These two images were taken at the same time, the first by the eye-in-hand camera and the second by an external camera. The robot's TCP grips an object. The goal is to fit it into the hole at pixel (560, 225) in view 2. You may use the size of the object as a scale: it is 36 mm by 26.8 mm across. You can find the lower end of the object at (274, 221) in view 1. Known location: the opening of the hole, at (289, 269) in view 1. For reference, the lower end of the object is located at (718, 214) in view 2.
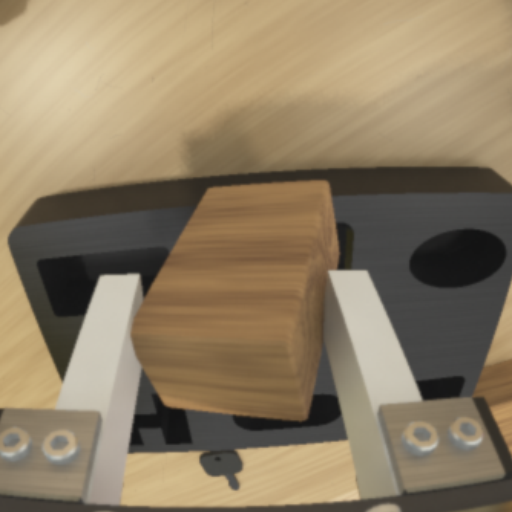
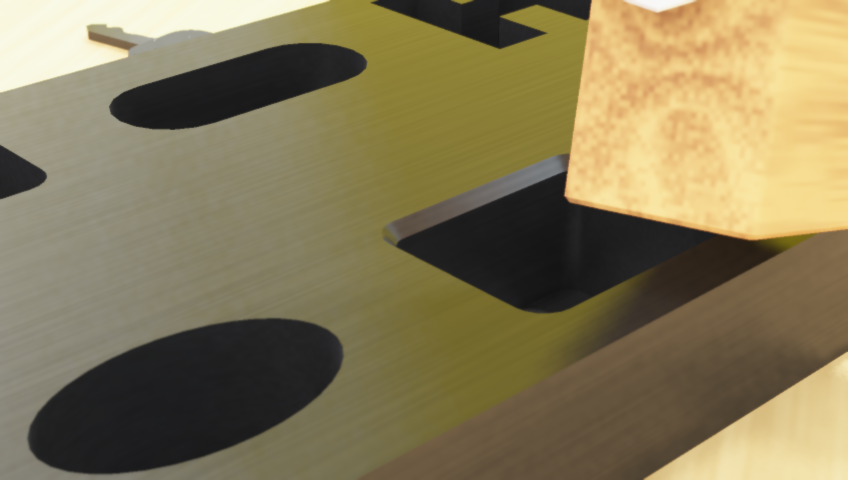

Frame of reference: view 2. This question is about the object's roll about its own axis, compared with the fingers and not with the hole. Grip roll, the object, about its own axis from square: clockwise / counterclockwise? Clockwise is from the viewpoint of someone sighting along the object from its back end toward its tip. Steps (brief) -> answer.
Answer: Across its tip, its midline runs from (633, 197) to (809, 233)
Square in the fingers, that would run from (646, 197) to (796, 233)
So it's rolled about 14° counterclockwise
So: Counterclockwise

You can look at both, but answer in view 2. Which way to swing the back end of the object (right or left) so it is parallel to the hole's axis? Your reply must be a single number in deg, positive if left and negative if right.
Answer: 4

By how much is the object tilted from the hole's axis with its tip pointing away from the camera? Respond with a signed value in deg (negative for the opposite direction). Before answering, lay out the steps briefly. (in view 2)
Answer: If it were straight, the object would be seen about 64° from end-on
It's seen about 84° from end-on
Its back end leans 84 - 64 = 20° farther from the camera, so its tip points closer to the camera
So: -20

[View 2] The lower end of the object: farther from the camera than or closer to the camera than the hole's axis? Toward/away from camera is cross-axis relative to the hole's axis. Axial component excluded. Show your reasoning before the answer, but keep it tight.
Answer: View 2: tip at (718, 214), hole at (560, 225)
View 1: tip at (274, 221), hole at (289, 269)
Let g be the gap along the axis, d the offset away from view 2's camera, and s the offset to the right in view 2
s ≈ 21.0 mm
In view 2 it looks 2.3 mm out along the axis: 0.89 g + 0.45 d - 0.02 s = 2.3
In view 1 it looks -1.0 mm across the axis (right is positive): -0.88 d - 0.47 s = -1.0
Solving: g = 8.2 mm, d = -10.1 mm
So: Closer

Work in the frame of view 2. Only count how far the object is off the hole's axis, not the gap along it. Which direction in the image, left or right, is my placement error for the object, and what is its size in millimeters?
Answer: Right, 21.0 mm

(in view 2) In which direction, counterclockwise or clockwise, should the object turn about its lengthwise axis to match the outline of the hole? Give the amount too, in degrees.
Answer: 9° clockwise

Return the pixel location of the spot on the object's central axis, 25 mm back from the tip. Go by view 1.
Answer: (254, 277)

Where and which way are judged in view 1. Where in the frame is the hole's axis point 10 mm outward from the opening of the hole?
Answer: (293, 286)

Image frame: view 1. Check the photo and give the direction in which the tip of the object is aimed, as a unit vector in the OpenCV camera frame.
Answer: [0.29, -0.71, 0.65]

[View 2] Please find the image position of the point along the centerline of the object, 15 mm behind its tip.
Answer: (735, 100)

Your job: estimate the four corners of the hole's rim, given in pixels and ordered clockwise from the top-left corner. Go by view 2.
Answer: (386, 232), (575, 155), (731, 218), (542, 310)

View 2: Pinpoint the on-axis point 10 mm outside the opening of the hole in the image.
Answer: (563, 160)

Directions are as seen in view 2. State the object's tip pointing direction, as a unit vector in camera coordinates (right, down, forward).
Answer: [-0.13, 0.98, 0.15]

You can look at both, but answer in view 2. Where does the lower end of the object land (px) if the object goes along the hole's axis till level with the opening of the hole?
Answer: (712, 269)

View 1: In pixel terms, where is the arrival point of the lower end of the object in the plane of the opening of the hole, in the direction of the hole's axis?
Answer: (272, 209)
